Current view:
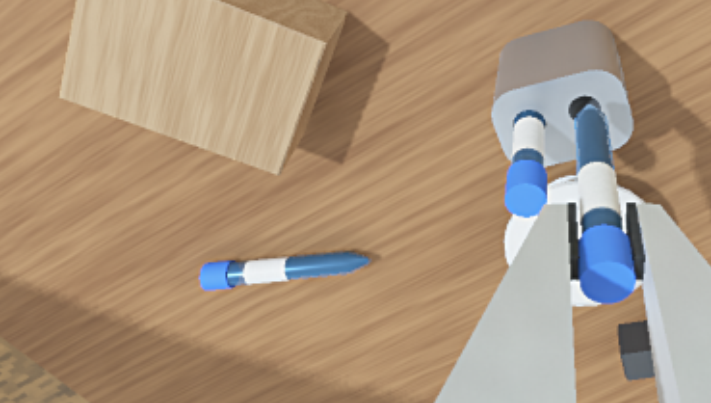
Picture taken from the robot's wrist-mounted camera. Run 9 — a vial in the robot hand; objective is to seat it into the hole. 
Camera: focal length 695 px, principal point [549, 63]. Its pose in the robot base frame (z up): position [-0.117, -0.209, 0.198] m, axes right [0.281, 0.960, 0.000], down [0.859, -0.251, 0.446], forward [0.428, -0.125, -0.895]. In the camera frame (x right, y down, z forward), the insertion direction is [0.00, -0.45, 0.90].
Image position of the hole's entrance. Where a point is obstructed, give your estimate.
[584, 110]

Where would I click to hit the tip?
[589, 108]

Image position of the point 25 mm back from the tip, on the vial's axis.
[595, 164]

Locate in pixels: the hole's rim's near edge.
[583, 95]

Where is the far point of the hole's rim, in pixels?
[586, 124]

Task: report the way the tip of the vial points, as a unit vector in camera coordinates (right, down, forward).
[0.00, -0.45, 0.90]

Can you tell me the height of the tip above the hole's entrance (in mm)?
11.6

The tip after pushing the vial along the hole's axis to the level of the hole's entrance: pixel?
[587, 86]

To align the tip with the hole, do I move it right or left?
left

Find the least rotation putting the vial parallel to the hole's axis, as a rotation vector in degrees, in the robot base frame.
[0, 0, 0]

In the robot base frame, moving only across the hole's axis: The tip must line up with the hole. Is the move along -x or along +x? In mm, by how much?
7.0 mm +x

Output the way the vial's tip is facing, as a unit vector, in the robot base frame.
[0.00, 0.00, -1.00]

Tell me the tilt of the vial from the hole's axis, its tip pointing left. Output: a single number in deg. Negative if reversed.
0

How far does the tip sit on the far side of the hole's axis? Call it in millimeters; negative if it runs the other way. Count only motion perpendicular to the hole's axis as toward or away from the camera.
-7.4

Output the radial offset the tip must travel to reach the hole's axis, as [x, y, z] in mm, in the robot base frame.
[7.0, -2.6, 0.0]
